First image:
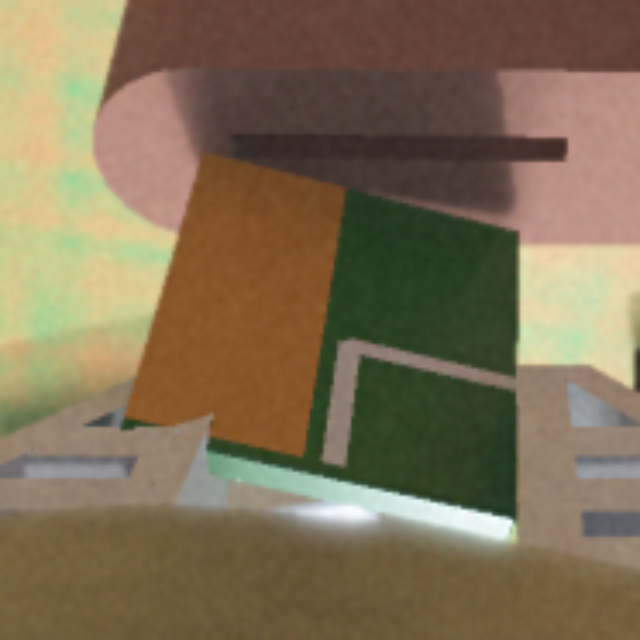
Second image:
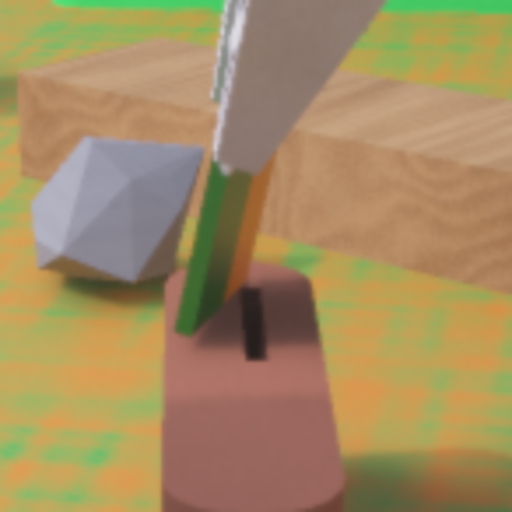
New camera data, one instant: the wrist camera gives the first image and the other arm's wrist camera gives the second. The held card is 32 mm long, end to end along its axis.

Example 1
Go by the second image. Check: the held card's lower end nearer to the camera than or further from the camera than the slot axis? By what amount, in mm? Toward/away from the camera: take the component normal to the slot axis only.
2.9 mm further

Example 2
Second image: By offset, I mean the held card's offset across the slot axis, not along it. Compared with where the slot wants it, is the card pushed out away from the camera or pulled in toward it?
Pushed out

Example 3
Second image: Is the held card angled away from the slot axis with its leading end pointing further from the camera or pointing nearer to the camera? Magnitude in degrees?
0 degrees

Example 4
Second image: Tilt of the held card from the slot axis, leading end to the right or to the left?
Left

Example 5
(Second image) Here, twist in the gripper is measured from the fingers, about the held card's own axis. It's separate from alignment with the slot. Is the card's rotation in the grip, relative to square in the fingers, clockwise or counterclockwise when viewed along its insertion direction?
Clockwise

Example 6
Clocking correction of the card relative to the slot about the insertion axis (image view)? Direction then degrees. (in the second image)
CCW 16 deg

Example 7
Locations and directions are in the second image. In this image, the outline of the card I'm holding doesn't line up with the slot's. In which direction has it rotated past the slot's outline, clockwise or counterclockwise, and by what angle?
Clockwise, 16°.
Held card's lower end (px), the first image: [360, 202]
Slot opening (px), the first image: [398, 148]
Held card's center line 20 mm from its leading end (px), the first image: [336, 365]
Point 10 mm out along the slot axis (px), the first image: [390, 246]
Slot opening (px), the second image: [253, 322]
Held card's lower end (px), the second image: [211, 306]
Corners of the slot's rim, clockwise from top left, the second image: [239, 288], [260, 288], [268, 360], [245, 360]
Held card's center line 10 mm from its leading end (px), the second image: [230, 221]
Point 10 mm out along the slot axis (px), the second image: [254, 235]
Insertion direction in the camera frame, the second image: [0.00, 0.88, 0.47]
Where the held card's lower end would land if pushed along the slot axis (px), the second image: [211, 313]
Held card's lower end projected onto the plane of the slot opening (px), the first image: [361, 193]
